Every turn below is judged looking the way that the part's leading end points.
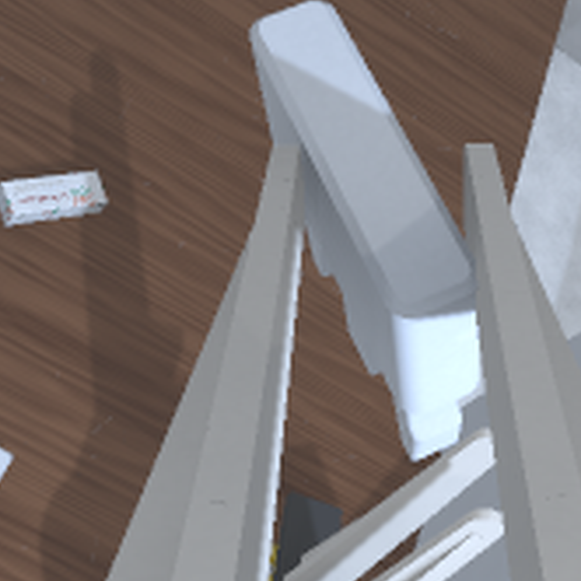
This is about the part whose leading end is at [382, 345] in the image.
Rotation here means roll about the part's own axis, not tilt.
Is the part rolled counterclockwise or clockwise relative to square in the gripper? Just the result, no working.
counterclockwise
